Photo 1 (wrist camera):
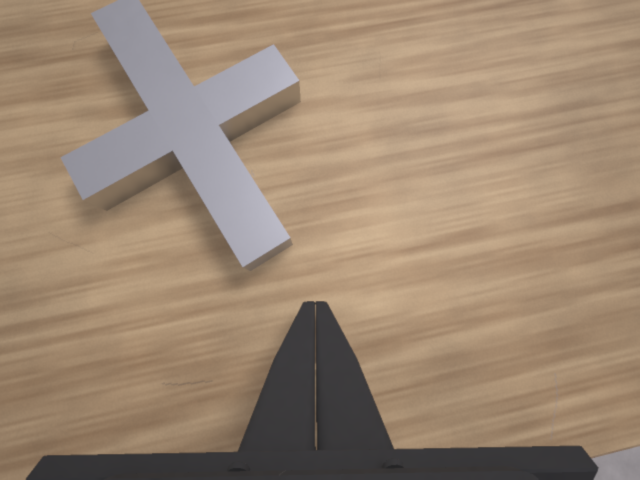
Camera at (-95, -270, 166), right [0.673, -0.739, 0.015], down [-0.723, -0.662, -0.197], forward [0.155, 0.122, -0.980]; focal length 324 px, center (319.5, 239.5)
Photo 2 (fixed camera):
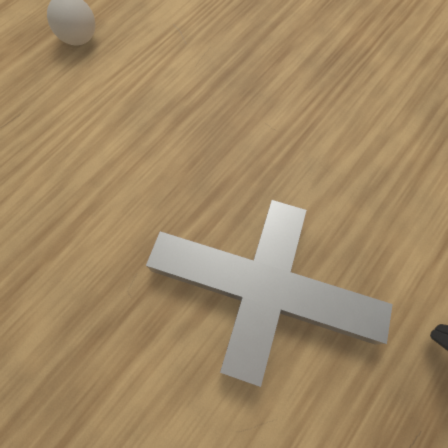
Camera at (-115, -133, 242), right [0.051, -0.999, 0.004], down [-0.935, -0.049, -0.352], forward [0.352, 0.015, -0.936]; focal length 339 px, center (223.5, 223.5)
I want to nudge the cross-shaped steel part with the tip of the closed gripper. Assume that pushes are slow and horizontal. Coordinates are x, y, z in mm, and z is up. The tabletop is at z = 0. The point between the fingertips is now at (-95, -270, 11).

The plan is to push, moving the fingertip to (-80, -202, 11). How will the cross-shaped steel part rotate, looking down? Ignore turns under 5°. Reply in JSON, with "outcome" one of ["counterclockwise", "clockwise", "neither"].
{"outcome": "neither"}
